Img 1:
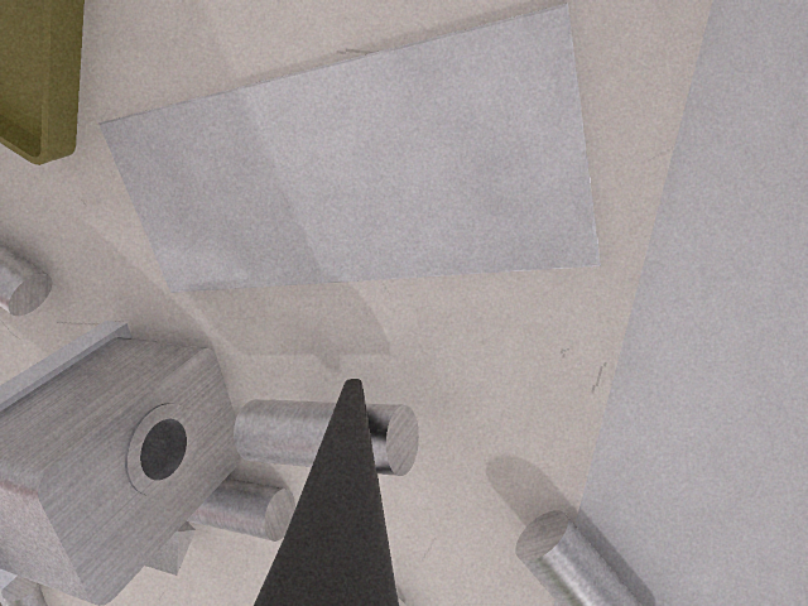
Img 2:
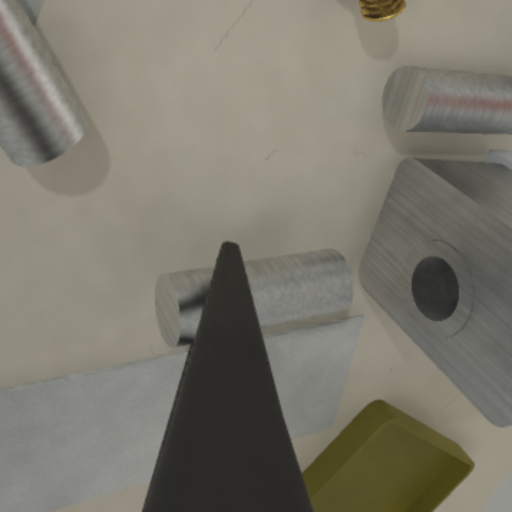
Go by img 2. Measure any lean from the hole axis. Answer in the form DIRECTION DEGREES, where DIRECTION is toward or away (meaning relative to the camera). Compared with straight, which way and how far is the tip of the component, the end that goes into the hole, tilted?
toward 4
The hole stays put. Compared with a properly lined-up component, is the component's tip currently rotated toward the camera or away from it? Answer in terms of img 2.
The tip is rotated 4° toward the camera.
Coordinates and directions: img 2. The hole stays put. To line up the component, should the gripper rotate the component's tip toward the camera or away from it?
Rotate the tip 4° away from the camera.
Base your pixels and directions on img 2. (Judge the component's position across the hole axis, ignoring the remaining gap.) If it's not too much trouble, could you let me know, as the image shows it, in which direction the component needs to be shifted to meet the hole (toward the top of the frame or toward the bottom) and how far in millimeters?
Toward the bottom of the frame, 4.2 mm
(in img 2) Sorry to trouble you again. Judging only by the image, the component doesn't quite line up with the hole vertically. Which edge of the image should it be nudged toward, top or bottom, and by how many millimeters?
Bottom, 4.2 mm
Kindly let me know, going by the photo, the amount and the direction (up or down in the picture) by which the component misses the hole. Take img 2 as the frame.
Up, 4.2 mm
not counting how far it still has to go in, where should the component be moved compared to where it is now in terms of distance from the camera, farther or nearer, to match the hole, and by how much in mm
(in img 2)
nearer, 11.8 mm
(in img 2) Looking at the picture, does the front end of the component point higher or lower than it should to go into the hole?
higher
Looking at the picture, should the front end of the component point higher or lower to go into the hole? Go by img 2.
lower
